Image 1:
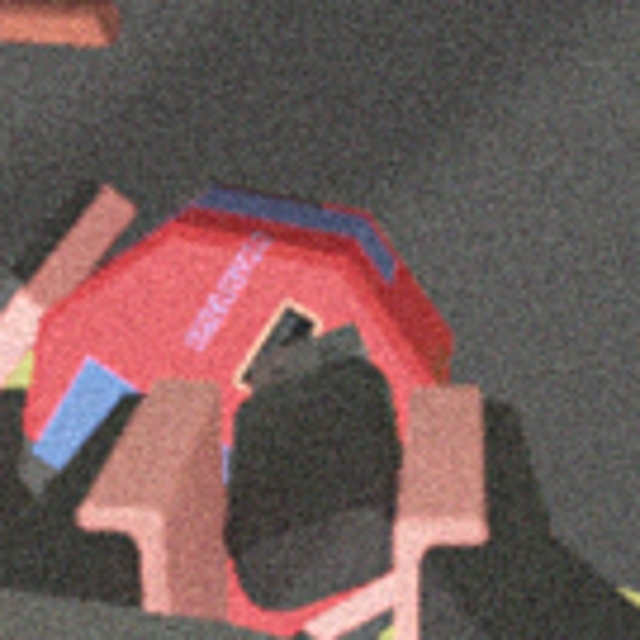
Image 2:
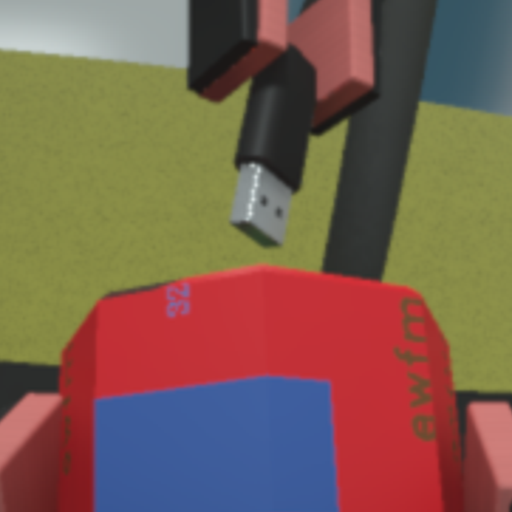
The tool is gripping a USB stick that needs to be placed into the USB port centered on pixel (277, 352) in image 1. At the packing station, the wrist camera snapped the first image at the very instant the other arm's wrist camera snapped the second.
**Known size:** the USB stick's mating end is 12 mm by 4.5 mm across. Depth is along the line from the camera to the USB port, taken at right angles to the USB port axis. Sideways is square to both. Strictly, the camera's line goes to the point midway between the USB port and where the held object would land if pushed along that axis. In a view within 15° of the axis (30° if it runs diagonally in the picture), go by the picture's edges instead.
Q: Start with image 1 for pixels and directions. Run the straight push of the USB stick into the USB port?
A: No. Swing the USB stick's tail end 11° left and 6° to the near side, pivoting on its tip. Roll it 35° counterclockwise, as seen from its tail end. Move the USB stick 0.4 cm left and 1.0 cm to the far side. Then guide it straight in.
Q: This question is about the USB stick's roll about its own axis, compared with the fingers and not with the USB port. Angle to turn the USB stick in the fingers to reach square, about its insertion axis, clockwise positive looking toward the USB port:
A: +23°
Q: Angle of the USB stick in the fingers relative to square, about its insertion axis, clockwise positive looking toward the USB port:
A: -23°
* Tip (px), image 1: [311, 356]
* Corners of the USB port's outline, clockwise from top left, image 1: [287, 302], [319, 323], [268, 401], [236, 381]
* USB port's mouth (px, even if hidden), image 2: [249, 368]
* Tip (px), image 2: [256, 235]
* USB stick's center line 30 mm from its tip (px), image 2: [282, 98]
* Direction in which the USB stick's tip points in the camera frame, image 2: [-0.13, 0.93, -0.33]
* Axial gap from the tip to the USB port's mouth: 2.9 cm
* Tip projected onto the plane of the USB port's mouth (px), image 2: [261, 385]
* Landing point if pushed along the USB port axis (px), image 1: [338, 293]
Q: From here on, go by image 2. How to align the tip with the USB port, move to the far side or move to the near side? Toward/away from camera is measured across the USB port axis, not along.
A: Near side
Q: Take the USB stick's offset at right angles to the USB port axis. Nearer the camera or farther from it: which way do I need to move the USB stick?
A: Nearer the camera.
